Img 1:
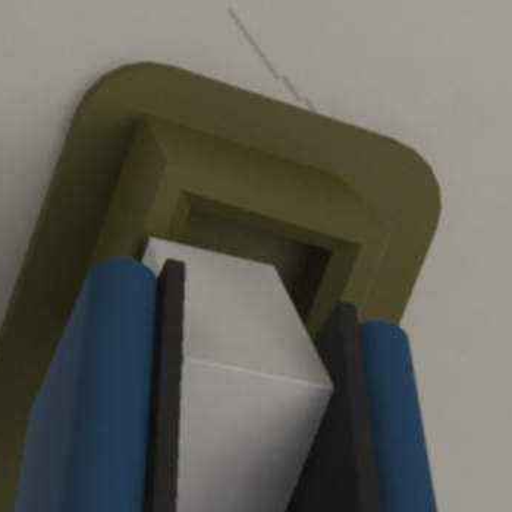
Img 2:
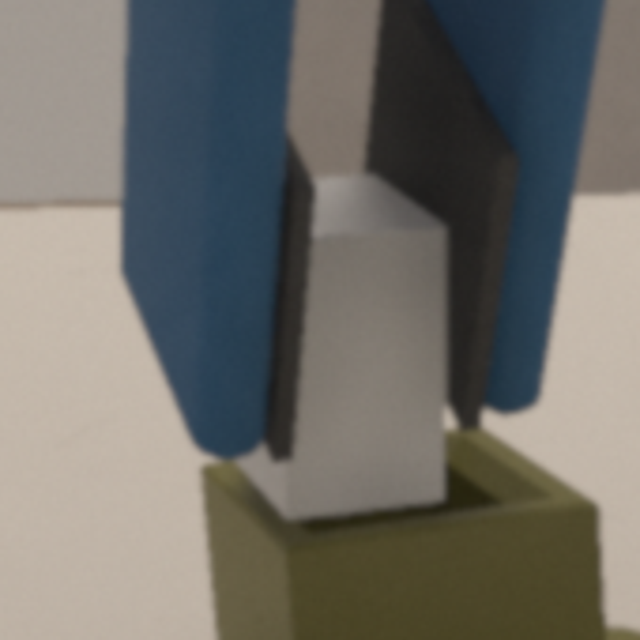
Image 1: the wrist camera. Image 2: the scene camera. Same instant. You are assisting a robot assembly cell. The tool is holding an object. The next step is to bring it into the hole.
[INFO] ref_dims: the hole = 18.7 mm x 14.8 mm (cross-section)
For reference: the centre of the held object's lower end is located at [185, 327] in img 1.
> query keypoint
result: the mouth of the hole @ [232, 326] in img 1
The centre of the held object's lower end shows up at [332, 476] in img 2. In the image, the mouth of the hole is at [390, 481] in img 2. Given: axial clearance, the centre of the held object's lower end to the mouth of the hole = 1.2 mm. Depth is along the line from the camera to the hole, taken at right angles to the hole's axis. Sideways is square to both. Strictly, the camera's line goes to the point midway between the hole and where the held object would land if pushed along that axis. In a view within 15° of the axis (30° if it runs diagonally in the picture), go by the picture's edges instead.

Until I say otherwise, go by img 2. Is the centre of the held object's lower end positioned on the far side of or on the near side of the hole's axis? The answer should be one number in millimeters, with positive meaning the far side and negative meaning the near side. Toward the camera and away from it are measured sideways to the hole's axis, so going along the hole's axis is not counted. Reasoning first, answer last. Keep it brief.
Img 2: leading end at [332, 476], hole at [390, 481]
Img 1: leading end at [185, 327], hole at [232, 326]
Let g be the gap along the axis, d the offset away from img 2's camera, and s the offset to the right in img 2
s ≈ -4.3 mm
In img 2 it looks 0.7 mm out along the axis: 0.97 g + 0.25 d = 0.7
In img 1 it looks -4.0 mm across the axis (right is positive): 0.85 d + 0.53 s = -4.0
Solving: g = 1.2 mm, d = -2.0 mm
So: -2.0
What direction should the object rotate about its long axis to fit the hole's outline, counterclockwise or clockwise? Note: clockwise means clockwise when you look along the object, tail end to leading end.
clockwise
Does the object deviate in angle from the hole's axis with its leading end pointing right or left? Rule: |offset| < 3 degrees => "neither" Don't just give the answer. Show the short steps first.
Leading end at [332, 476]
20 mm back along its center line: [330, 212]
If it were straight, that would be at [310, 207]
The difference has a component of 19.5 px right
At about 13.94 px/mm, that's 19.5 / 13.94 = 1.4 mm
Its tail end leans asin(1.4 / 20) = 4° that way, so its leading end points left
So: left
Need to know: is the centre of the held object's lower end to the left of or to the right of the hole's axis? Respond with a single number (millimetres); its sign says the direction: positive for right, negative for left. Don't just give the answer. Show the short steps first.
Leading end at [332, 476], hole at [390, 481]
Gap along the axis ≈ 1.2 mm
Pushed straight in, it lands at [333, 492]
Its miss has a component of 57.1 px left
Scale that way ≈ 13.4 px/mm
Offset = 57.1 / 13.4 = 4.3 mm
So: -4.3
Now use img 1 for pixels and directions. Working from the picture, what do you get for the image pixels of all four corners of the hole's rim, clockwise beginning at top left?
[193, 213], [338, 257], [270, 434], [126, 396]
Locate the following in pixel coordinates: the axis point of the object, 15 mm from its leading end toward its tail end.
[213, 422]
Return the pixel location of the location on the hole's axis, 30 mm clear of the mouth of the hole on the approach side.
[315, 502]
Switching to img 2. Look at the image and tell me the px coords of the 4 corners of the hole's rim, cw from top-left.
[265, 467], [446, 441], [523, 495], [327, 524]
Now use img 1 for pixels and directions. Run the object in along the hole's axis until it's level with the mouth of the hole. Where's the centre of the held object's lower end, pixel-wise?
[183, 322]
